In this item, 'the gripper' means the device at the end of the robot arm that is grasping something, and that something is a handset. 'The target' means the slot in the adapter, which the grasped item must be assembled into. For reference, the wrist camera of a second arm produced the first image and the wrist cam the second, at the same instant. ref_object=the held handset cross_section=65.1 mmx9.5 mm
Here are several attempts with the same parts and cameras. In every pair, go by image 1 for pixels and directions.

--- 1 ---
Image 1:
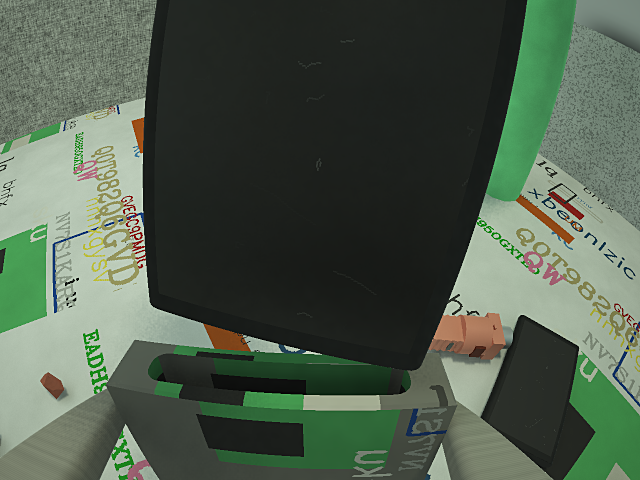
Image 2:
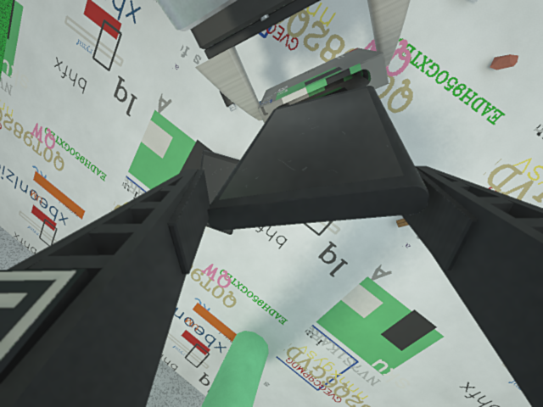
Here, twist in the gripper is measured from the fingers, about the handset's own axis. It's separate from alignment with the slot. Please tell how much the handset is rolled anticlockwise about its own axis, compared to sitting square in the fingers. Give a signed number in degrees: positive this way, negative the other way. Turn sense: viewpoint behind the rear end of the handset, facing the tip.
16

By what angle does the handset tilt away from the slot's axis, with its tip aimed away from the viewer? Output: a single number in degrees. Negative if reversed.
2

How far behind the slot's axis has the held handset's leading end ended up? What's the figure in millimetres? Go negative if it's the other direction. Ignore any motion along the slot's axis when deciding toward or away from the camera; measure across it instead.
1.6
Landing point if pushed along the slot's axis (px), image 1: [283, 371]
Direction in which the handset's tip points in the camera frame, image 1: [-0.16, 0.90, 0.40]

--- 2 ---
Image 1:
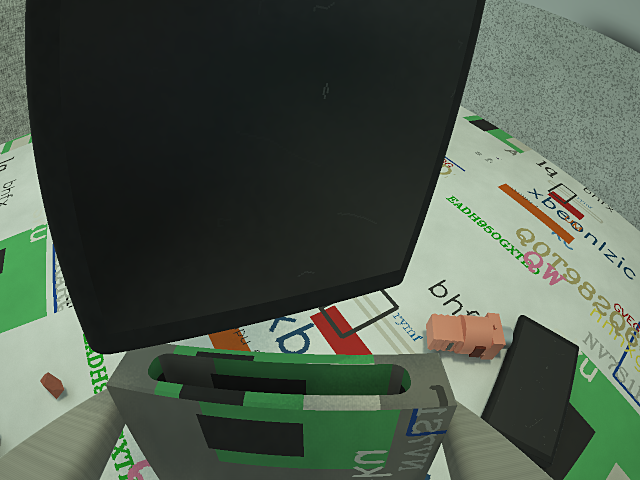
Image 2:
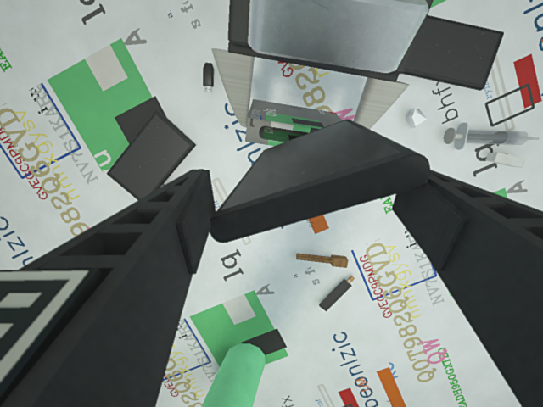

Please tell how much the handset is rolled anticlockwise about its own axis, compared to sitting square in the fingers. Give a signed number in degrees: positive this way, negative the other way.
21

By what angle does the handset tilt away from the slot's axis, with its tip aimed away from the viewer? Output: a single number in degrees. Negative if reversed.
10

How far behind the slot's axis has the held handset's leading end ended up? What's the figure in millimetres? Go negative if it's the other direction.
-6.2
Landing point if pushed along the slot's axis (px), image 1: [272, 396]
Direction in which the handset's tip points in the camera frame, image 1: [-0.16, 0.83, 0.53]

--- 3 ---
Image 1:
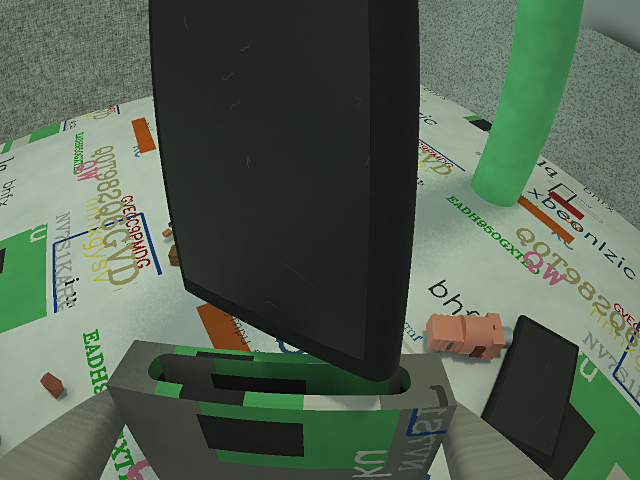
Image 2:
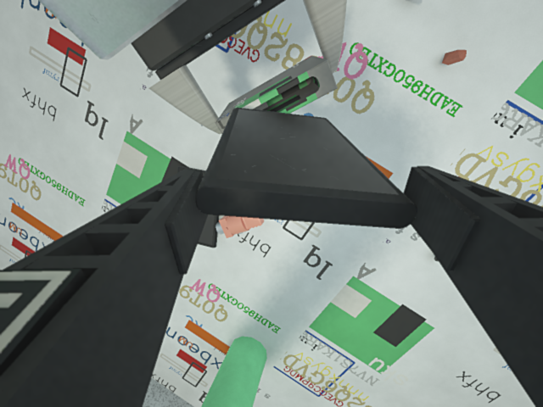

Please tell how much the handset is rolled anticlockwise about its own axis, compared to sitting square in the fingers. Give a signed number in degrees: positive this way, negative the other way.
-8

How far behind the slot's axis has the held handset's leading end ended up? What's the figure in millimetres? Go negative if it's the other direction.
7.8
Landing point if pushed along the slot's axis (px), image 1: [274, 355]
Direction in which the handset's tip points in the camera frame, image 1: [0.03, 0.92, 0.40]

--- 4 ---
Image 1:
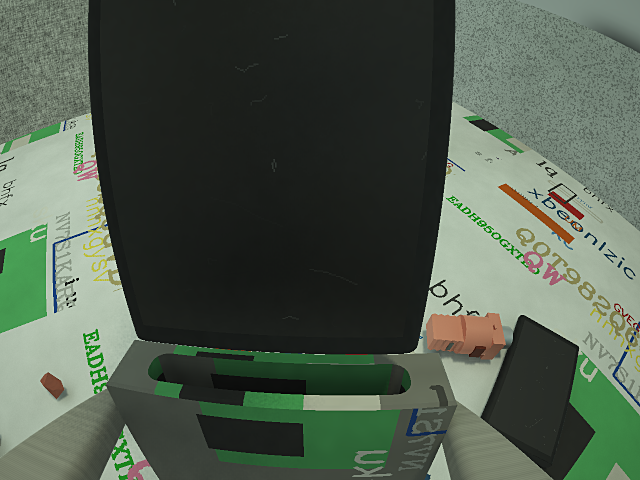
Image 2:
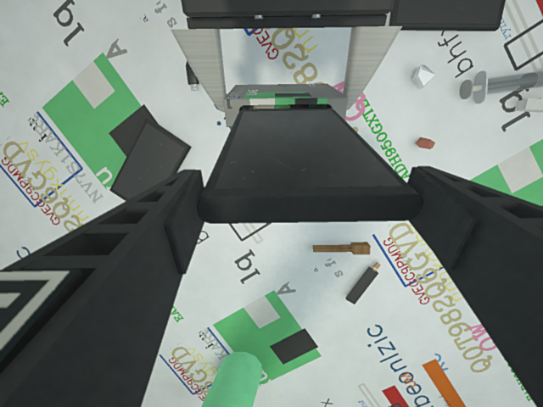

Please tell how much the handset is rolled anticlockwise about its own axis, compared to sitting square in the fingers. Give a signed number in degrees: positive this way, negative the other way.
0

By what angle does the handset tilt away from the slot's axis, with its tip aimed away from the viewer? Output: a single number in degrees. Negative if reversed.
0

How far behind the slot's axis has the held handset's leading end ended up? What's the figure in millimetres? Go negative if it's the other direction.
0.0
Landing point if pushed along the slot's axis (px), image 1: [274, 377]
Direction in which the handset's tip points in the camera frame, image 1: [-0.01, 0.92, 0.40]
